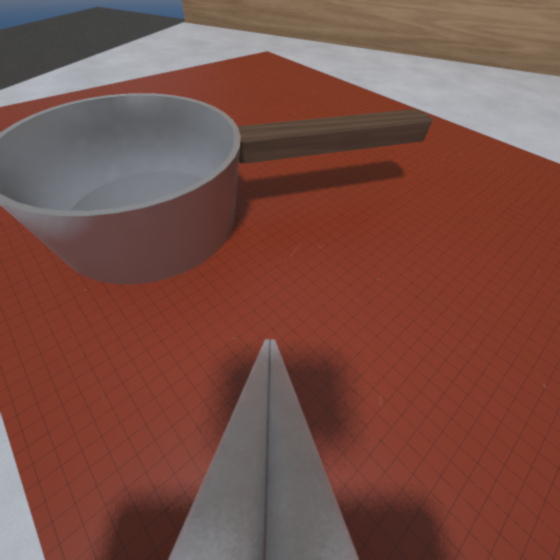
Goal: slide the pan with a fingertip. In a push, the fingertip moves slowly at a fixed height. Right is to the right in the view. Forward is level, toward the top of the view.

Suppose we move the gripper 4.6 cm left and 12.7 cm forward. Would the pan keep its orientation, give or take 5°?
No

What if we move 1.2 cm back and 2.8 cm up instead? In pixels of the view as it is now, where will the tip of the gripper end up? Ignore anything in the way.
(269, 340)
